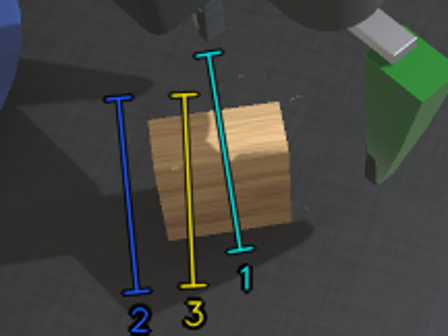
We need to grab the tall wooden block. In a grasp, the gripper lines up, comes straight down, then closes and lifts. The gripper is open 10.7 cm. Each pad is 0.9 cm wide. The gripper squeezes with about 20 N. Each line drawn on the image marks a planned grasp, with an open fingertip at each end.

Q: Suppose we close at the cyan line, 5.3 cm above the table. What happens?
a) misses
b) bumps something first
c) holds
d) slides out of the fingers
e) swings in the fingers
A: c
